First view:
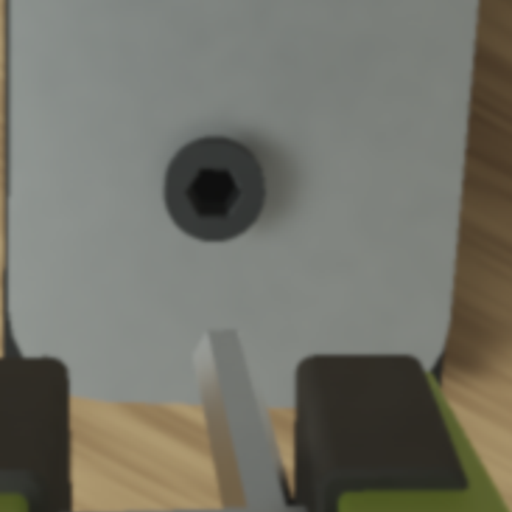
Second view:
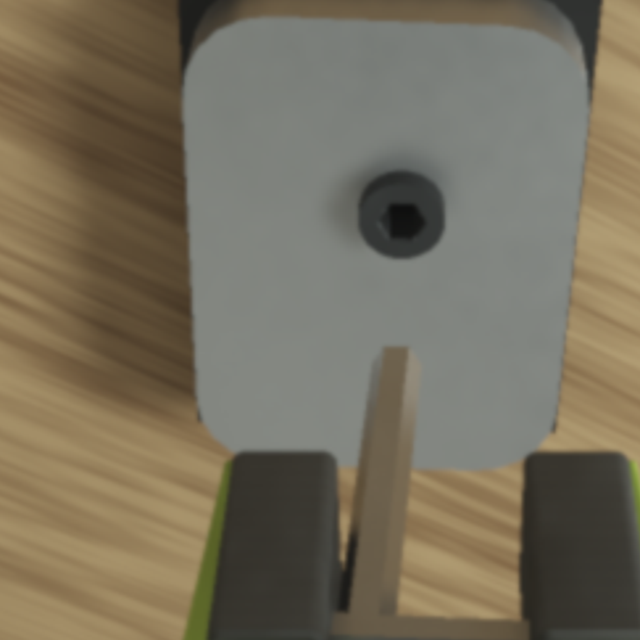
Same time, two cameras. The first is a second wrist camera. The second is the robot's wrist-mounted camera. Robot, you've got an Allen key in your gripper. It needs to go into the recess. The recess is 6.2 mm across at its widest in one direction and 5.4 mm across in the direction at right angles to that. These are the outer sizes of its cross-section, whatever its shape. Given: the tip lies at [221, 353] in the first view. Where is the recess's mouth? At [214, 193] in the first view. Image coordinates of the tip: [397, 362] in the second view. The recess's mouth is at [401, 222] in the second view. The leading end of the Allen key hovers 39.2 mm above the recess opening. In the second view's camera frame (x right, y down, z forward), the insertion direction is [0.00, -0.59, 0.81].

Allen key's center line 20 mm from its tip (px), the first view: [240, 429]
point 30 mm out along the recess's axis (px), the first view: [220, 267]
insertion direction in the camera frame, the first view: [0.00, -0.33, 0.95]
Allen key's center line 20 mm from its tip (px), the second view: [383, 478]
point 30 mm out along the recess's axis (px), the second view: [398, 355]
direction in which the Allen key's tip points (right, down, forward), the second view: [0.06, -0.59, 0.80]
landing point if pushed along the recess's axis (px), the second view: [401, 184]
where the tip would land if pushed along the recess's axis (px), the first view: [214, 241]
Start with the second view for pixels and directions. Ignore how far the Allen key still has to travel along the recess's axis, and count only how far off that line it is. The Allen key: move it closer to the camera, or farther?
Farther
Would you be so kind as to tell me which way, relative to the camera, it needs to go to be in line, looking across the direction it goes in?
Away from the camera
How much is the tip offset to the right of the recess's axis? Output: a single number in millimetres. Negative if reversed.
0
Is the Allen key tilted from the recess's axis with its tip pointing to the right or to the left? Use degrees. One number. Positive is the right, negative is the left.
3
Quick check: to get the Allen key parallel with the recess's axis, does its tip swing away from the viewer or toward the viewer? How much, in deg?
0°
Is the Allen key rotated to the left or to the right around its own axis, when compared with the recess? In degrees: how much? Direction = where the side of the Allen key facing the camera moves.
2° left
